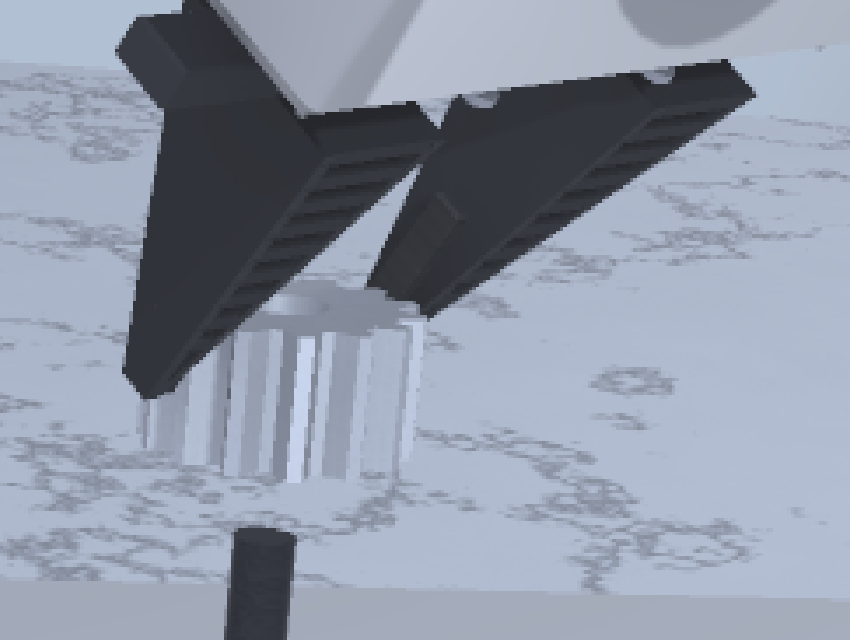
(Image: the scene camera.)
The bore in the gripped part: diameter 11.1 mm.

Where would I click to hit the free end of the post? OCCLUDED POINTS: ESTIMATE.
[265, 535]
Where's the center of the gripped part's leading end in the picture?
[273, 444]
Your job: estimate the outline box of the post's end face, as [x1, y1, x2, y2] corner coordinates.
[233, 526, 297, 545]
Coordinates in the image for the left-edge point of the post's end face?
[233, 533]
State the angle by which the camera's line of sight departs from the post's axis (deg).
74
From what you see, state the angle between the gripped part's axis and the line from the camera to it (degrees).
75
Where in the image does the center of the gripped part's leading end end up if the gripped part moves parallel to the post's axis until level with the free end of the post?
[265, 535]
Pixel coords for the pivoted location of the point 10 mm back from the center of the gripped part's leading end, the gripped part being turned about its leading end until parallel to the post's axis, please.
[281, 368]
